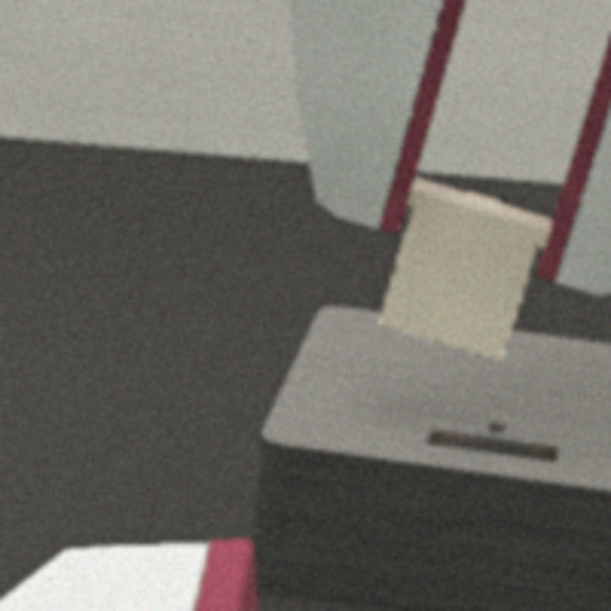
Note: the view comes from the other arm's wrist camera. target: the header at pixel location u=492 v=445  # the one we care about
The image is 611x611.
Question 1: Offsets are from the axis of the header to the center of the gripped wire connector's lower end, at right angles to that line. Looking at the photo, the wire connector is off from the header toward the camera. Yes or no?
No
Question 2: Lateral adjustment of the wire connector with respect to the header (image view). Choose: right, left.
Right
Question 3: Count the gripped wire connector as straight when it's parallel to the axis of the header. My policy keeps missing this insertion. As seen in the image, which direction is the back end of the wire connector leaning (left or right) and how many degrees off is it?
Right, 10 degrees
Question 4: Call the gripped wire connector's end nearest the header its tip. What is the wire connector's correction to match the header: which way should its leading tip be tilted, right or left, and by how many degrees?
Right, 10 degrees
